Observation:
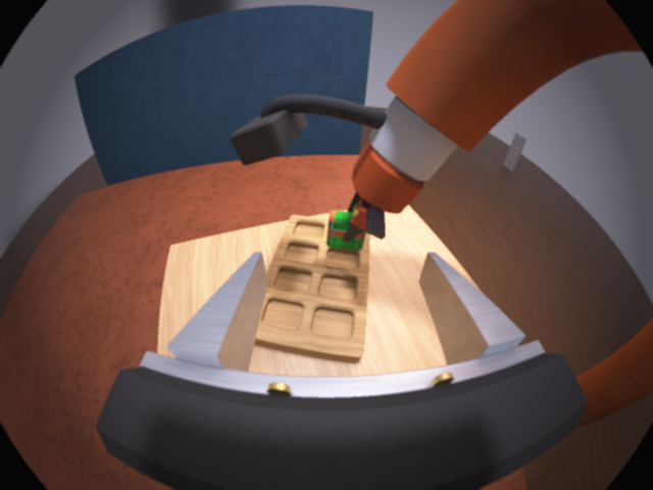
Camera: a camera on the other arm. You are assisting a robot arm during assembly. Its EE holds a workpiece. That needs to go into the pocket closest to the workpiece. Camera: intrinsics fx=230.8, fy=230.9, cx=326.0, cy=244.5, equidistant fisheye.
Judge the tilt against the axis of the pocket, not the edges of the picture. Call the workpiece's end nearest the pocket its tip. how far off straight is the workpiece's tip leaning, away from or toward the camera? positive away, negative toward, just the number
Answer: -14°

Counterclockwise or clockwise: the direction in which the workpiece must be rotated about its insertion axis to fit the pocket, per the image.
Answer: clockwise

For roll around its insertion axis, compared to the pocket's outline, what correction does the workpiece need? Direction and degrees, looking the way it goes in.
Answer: Clockwise 5°

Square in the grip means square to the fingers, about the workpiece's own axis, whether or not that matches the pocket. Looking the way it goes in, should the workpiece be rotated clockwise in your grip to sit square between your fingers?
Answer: Yes

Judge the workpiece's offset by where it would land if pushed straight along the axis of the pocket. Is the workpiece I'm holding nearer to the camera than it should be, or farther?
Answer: It's nearer than it should be.

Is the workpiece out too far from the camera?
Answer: No

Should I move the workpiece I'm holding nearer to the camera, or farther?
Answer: I should move it farther.
